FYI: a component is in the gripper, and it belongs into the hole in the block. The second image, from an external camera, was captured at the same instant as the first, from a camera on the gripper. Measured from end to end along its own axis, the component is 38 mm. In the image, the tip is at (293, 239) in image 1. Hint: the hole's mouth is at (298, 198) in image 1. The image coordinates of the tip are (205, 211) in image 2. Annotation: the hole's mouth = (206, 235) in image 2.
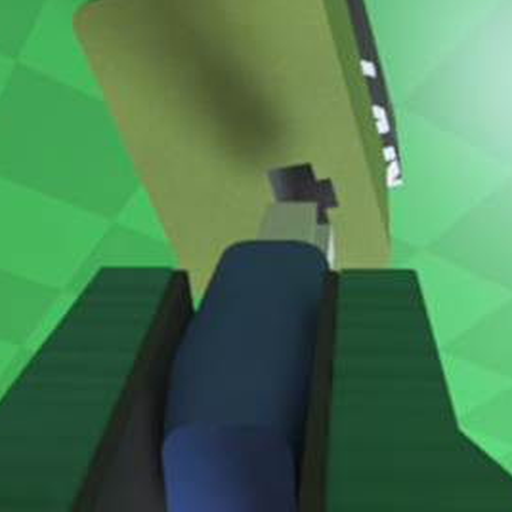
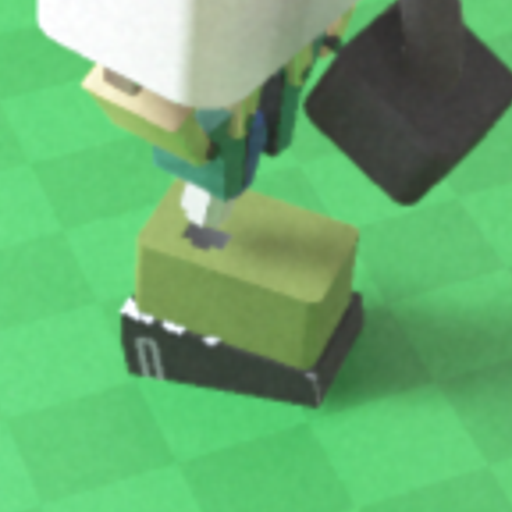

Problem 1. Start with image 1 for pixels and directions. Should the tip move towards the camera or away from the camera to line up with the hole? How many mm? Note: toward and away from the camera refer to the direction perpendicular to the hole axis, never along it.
towards, 0.7 mm
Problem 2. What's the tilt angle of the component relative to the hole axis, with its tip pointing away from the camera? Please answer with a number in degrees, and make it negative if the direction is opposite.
10
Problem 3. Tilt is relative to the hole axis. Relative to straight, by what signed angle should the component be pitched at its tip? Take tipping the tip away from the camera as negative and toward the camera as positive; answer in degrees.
+10°
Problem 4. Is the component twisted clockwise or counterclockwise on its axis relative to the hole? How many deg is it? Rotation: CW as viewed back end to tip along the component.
clockwise, 12°
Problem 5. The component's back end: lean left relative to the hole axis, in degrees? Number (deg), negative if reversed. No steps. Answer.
2
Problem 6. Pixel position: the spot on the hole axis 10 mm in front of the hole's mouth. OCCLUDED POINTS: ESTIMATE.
(290, 243)
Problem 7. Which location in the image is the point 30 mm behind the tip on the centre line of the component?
(251, 414)
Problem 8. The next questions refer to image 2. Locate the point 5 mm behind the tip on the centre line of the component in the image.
(209, 198)
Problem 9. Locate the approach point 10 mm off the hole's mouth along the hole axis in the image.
(208, 207)
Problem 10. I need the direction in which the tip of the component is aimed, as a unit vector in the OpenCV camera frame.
[-0.32, 0.54, 0.78]
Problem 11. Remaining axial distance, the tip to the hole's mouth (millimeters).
8.3 mm
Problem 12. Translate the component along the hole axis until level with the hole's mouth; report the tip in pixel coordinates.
(203, 234)
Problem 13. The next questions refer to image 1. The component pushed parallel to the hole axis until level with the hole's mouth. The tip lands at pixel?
(300, 203)
